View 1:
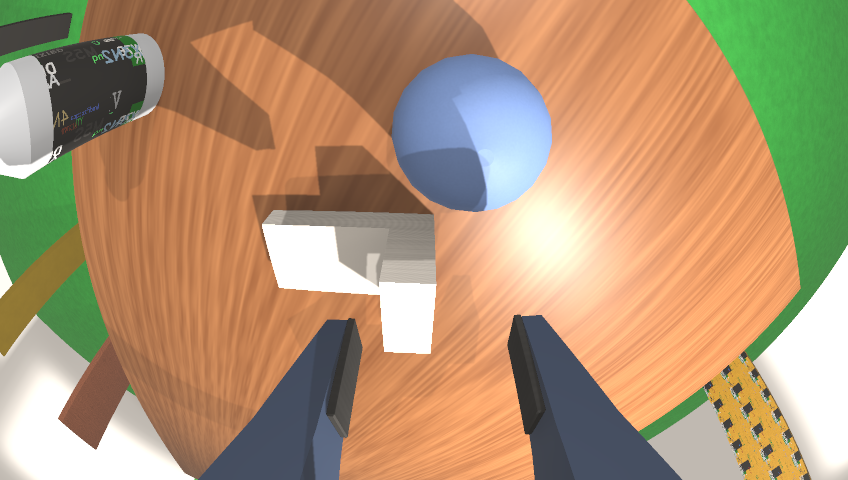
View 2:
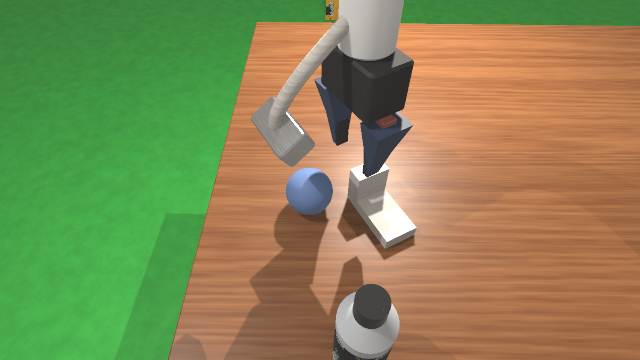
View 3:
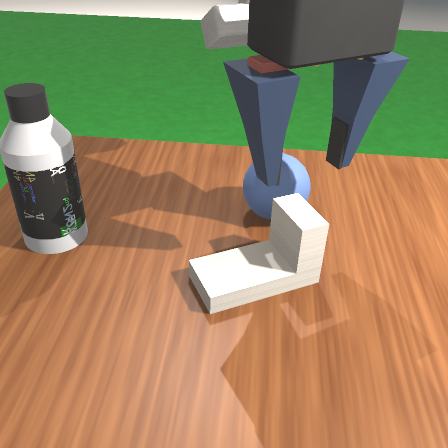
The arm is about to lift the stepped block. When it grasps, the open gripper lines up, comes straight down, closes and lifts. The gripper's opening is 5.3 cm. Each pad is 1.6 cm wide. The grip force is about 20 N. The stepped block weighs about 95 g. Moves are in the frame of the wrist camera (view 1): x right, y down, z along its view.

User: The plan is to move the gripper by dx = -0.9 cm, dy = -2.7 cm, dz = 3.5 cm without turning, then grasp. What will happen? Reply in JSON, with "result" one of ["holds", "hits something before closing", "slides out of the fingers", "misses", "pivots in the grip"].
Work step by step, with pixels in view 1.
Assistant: Open fingertips: (353, 253) and (470, 251)
Their height above the table: 3.3 cm
Way in: clear.
The fingers overlap it by 2.3 cm from their tips.
Width at the pads: 2.2 cm
Once gripped, the pads press on it head-on.
Weight: about 95 g
Center of mass: (369, 266), 2.9 cm horizontally from the middle of where it's gripped
The pads can hold that.
Answer: {"result": "holds"}

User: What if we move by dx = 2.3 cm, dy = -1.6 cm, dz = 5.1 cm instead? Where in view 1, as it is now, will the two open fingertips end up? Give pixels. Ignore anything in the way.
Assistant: (423, 272) and (527, 269)

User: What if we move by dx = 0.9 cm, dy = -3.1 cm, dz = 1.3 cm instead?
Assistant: (387, 246) and (525, 242)
